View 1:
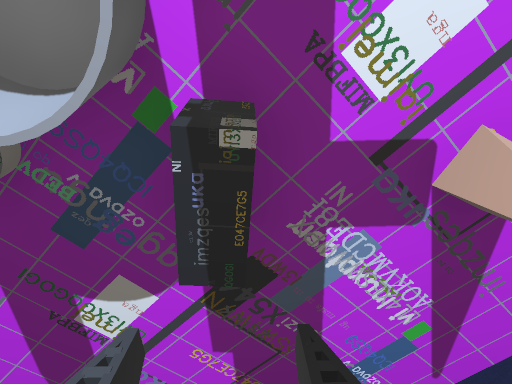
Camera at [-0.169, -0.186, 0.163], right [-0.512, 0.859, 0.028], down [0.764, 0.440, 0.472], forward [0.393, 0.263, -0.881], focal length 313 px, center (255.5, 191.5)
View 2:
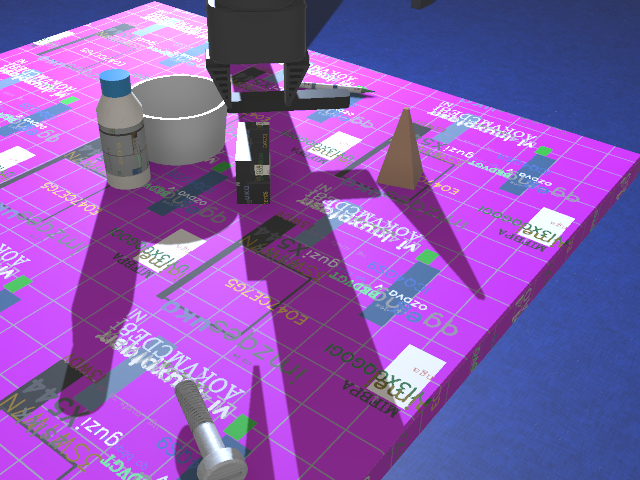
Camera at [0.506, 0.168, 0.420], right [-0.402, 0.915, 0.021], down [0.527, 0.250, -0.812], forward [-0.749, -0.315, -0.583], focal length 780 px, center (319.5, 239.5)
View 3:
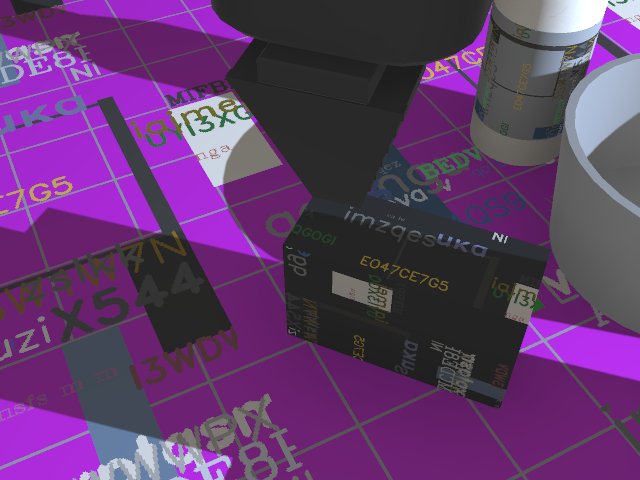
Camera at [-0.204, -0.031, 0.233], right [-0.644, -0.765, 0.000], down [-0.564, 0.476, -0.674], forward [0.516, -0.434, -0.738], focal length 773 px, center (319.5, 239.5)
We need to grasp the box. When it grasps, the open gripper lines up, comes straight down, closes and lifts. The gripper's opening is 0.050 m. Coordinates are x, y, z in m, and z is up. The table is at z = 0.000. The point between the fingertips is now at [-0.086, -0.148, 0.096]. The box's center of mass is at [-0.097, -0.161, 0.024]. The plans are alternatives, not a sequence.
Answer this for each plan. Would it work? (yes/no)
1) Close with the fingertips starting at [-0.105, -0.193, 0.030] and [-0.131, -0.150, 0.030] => yes
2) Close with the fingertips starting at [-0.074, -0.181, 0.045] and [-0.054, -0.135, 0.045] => no
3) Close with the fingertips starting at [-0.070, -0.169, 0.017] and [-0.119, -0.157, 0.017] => no
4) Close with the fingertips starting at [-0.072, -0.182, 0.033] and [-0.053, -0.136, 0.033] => no
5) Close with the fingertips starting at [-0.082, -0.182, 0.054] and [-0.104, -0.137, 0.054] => no
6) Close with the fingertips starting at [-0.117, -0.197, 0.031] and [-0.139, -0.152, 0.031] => yes
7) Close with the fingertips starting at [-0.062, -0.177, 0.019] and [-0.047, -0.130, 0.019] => no
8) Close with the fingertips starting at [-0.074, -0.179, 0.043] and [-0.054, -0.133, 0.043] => no
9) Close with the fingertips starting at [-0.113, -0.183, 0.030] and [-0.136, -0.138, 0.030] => no
